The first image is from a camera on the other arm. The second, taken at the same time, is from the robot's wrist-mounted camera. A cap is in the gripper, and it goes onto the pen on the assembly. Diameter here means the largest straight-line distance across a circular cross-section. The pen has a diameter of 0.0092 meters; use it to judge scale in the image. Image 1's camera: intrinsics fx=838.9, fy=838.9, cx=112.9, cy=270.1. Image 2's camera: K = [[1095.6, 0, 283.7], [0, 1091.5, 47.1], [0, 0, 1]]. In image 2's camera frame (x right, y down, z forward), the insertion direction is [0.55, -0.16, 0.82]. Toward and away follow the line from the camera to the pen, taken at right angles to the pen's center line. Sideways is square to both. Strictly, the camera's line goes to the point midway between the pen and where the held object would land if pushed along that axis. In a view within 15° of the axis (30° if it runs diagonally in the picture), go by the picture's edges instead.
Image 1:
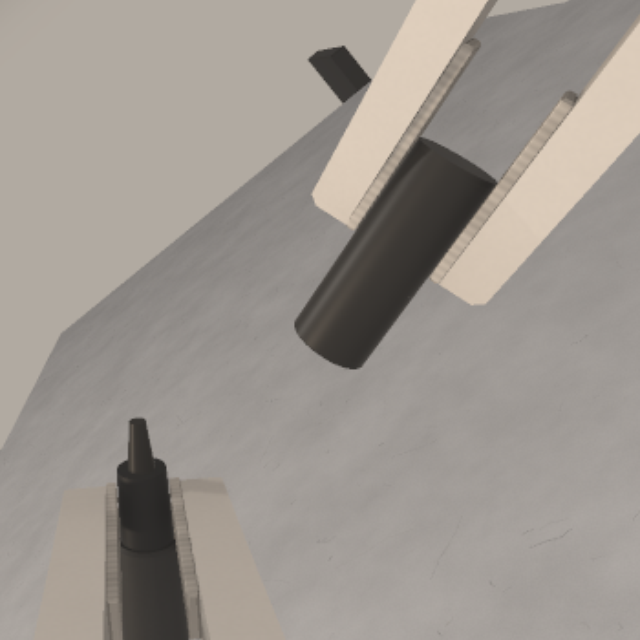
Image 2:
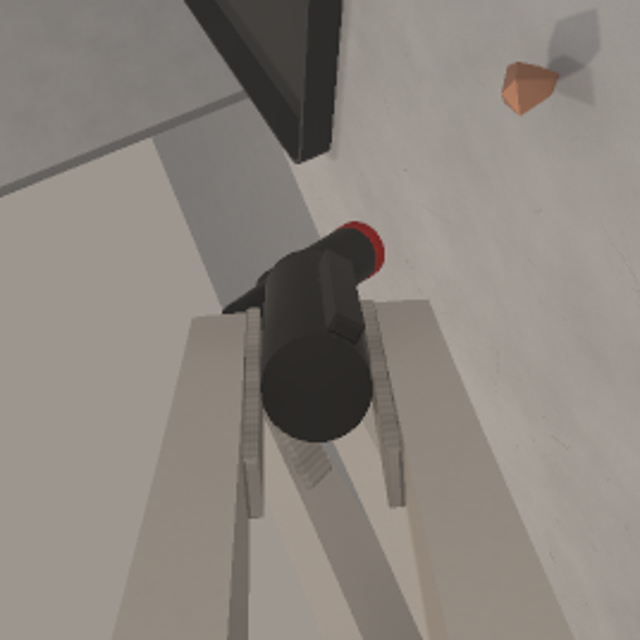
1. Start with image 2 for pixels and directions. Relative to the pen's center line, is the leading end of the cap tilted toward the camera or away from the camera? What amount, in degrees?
away, 30 degrees
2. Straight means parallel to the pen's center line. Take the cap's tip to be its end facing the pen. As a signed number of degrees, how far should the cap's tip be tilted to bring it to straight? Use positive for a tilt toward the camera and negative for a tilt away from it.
+30°
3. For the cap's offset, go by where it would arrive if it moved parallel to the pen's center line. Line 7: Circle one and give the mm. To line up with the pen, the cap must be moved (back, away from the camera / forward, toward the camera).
Back, away from the camera, 32 mm
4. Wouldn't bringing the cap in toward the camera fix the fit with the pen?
No
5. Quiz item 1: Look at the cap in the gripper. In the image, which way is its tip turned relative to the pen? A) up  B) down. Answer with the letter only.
A
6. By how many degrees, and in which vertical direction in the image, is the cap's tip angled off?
16° up
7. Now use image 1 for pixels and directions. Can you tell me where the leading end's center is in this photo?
(327, 344)
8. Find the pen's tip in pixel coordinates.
(137, 421)
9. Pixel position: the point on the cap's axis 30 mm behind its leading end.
(436, 190)
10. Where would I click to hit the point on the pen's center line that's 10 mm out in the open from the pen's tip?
(132, 363)
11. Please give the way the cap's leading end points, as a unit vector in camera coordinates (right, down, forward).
[-0.44, 0.80, 0.41]
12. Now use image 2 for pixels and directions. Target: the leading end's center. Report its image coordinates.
(308, 291)
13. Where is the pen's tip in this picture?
(210, 344)
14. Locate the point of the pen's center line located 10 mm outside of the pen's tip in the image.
(174, 367)
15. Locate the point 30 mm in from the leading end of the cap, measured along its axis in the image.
(315, 371)
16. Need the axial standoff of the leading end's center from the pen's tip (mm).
10 mm
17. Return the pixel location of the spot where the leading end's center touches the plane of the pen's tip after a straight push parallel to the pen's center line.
(342, 269)
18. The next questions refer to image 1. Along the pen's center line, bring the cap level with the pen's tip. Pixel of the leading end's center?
(329, 400)
